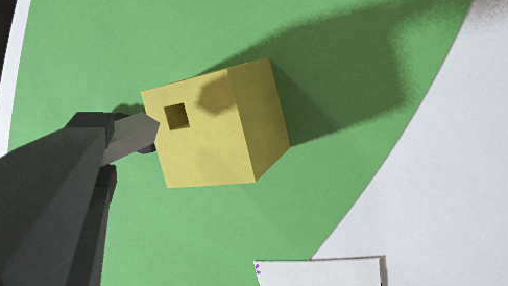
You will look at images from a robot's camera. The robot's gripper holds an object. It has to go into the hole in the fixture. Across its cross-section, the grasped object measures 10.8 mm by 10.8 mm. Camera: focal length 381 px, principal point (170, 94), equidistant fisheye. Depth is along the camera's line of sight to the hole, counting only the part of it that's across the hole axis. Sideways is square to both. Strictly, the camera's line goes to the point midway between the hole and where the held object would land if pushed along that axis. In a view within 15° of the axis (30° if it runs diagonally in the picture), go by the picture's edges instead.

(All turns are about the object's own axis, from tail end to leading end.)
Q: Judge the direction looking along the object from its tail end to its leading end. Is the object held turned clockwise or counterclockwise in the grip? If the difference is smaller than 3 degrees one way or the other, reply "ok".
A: clockwise
